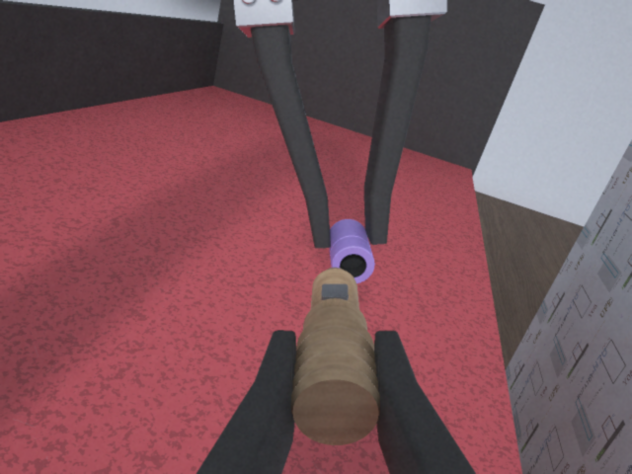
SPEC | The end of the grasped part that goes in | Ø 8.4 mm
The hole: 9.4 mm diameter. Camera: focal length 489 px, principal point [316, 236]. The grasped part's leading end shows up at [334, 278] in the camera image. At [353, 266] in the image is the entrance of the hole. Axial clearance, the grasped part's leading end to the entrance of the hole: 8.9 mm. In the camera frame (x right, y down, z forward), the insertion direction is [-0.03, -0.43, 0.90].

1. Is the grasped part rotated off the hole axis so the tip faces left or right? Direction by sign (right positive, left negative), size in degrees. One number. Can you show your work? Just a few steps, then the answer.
Tip at [334, 278]
50 mm back along its center line: [335, 382]
If it were straight, that would be at [348, 387]
The difference has a component of 11.9 px left
At about 4.33 px/mm, that's 11.9 / 4.33 = 2.7 mm
Its rear end leans asin(2.7 / 50) = 3° that way, so its tip points right
Answer: 3
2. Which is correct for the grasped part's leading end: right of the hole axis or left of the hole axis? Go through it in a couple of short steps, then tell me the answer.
Tip at [334, 278], hole at [353, 266]
Gap along the axis ≈ 8.9 mm
Pushed straight in, it lands at [333, 264]
Its miss has a component of 19.6 px left
Scale that way ≈ 2.94 px/mm
Offset = 19.6 / 2.94 = 6.7 mm
Answer: left
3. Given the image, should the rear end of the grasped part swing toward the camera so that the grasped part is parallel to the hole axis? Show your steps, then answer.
Tip at [334, 278]
50 mm back along its center line: [335, 382]
If it were straight, that would be at [348, 387]
The difference has a component of 6.2 px toward the camera
At about 3.34 px/mm, that's 6.2 / 3.34 = 1.9 mm
Its rear end leans asin(1.9 / 50) = 2° that way, so its tip points away from the camera
Answer: no
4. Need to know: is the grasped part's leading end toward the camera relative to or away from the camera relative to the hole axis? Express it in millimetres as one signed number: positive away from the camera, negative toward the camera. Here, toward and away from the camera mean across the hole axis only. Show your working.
Tip at [334, 278], hole at [353, 266]
Gap along the axis ≈ 8.9 mm
Pushed straight in, it lands at [333, 264]
Its miss has a component of 4.4 px toward the camera
Scale that way ≈ 2.57 px/mm
Offset = 4.4 / 2.57 = 1.7 mm
Answer: -1.7
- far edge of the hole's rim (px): [354, 277]
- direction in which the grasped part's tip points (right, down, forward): [0.03, -0.40, 0.91]
